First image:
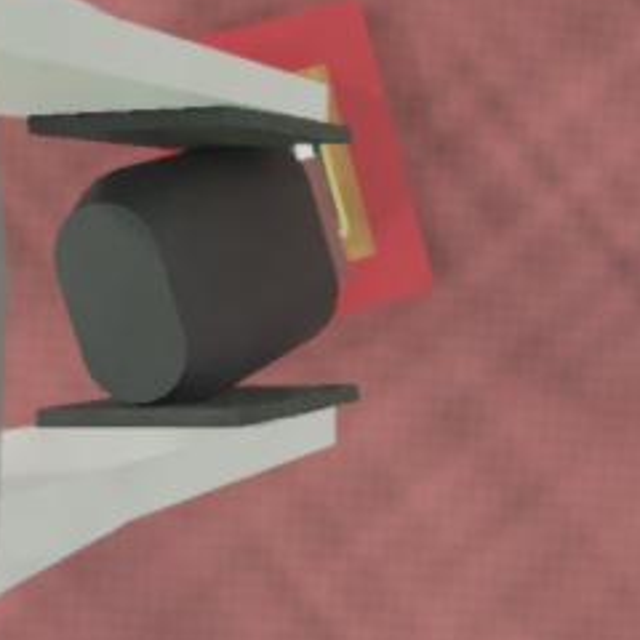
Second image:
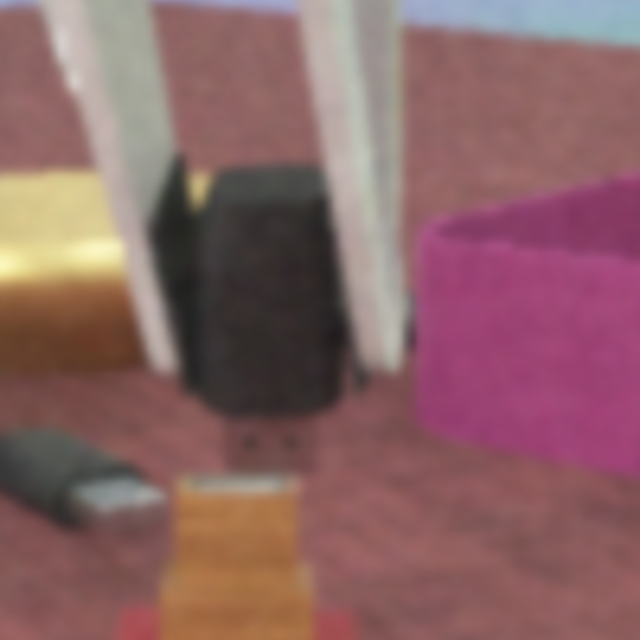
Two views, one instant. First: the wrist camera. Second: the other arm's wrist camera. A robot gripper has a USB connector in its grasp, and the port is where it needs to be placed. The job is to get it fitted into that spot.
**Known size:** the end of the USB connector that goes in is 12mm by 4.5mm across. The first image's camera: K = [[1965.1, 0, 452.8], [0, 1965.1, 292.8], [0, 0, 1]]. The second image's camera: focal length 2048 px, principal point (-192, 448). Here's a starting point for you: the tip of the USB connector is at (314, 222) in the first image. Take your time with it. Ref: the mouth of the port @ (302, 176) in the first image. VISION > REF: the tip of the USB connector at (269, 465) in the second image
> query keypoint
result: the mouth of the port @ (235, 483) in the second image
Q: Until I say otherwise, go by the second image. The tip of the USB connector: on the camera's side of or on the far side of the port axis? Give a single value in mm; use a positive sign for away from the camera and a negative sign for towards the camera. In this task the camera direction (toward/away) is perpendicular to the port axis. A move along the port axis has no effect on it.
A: 0

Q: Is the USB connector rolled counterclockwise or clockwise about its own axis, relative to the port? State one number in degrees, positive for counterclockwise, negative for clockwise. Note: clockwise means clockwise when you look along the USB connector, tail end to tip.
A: 1

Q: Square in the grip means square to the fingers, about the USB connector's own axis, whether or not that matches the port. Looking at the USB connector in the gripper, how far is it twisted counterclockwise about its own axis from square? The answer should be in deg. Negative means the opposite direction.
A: 13

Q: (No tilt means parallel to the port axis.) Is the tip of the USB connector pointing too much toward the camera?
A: No

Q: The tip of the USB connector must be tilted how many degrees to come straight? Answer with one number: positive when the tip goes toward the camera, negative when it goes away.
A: +24°
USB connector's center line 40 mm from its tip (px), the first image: (142, 294)
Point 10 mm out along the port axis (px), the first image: (310, 176)
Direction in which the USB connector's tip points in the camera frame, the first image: [0.25, -0.17, 0.95]
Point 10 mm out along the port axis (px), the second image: (235, 411)
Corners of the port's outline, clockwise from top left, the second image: (189, 478), (282, 478), (283, 489), (188, 489)
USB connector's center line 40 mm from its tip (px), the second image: (270, 212)
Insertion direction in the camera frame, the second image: [0.06, 0.96, 0.26]
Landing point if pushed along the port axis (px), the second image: (269, 484)
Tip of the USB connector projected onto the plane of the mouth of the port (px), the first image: (311, 221)

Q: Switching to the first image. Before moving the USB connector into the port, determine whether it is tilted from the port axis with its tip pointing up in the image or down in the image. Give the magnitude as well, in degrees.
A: Up, 6°
